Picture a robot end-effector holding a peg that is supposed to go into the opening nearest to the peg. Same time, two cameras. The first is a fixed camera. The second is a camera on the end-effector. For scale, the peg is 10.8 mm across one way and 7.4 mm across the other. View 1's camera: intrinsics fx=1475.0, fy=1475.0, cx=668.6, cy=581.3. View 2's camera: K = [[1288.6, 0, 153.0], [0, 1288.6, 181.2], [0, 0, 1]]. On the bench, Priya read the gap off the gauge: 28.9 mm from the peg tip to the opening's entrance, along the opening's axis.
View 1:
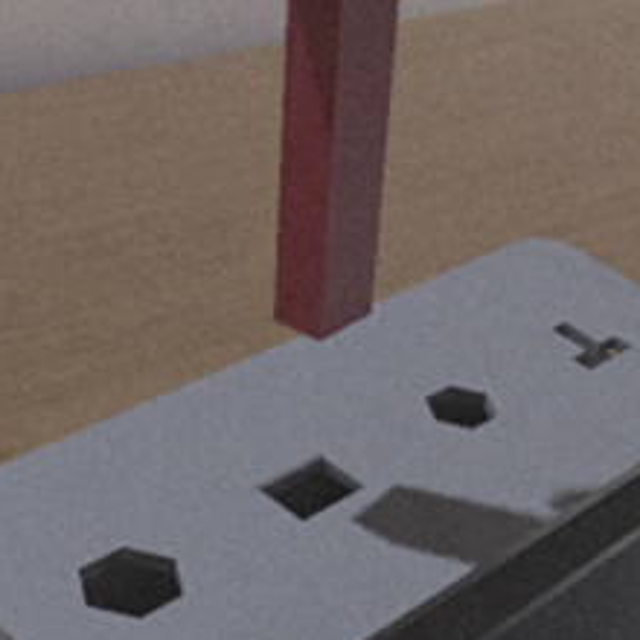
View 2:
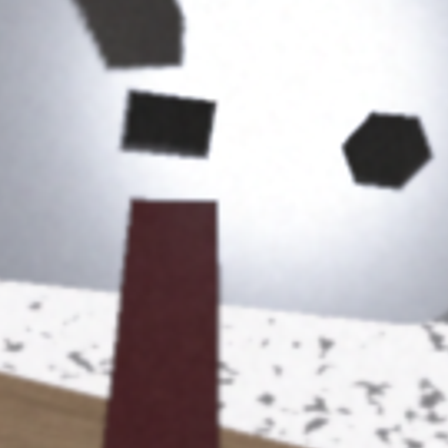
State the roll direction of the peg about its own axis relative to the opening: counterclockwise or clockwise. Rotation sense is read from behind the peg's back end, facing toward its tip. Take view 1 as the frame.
Counterclockwise
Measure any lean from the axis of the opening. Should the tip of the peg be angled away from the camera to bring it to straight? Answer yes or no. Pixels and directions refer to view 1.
yes
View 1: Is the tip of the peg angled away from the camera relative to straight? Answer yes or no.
no
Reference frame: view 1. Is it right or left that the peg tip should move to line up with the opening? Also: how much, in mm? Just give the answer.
Right, 0.3 mm
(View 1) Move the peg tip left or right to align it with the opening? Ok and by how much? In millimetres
Right, 0.3 mm
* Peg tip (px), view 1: [323, 316]
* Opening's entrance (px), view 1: [313, 485]
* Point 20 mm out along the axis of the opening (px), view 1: [321, 371]
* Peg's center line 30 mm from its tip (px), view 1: [337, 95]
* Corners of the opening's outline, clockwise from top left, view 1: [258, 487], [323, 454], [366, 484], [303, 519]
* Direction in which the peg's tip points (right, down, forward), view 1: [-0.20, 0.76, 0.61]
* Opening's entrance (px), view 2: [168, 125]
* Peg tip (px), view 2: [174, 225]
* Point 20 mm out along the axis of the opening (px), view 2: [170, 190]
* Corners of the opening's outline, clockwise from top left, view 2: [129, 91], [216, 101], [207, 158], [122, 148]
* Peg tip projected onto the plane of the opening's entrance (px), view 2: [171, 125]
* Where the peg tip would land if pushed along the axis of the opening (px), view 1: [311, 486]
